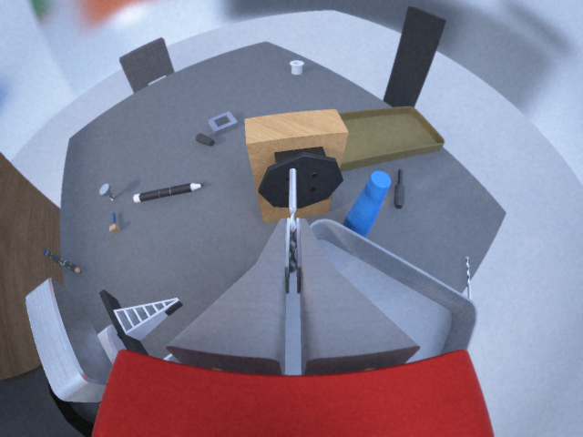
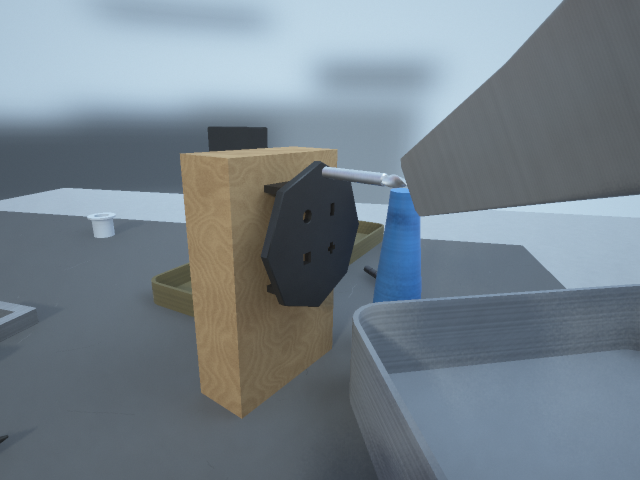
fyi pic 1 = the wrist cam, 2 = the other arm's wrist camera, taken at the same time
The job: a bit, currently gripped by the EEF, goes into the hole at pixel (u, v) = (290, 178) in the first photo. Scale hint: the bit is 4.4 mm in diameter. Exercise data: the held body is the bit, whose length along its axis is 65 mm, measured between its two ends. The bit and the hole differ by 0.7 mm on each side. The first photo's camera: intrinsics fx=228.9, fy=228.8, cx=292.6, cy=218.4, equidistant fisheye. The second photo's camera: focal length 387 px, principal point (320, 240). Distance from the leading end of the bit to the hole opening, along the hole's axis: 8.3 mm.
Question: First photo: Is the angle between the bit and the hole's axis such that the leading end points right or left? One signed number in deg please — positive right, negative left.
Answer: +10

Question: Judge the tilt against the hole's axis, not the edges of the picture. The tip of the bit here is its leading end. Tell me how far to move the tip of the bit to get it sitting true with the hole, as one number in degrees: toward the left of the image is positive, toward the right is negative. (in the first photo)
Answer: 10°

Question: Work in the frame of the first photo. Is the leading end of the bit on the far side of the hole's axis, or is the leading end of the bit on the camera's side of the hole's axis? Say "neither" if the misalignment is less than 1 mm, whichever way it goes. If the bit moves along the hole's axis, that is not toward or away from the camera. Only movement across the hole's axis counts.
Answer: Camera's side

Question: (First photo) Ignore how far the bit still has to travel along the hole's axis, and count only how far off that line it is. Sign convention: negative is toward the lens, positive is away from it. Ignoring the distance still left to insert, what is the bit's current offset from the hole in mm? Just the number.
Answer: -18.6

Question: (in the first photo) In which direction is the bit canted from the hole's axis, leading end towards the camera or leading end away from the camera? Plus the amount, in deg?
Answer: Away, 2°

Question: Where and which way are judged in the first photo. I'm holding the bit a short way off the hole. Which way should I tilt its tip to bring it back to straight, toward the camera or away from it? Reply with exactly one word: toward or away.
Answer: toward
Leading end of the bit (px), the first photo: (292, 170)
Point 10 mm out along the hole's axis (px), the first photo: (292, 189)
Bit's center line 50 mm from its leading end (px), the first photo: (292, 245)
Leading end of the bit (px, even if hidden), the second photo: (325, 172)
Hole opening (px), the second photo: (307, 216)
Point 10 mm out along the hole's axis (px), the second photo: (327, 220)
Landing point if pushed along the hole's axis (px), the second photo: (308, 170)
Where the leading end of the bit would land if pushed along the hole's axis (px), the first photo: (290, 160)
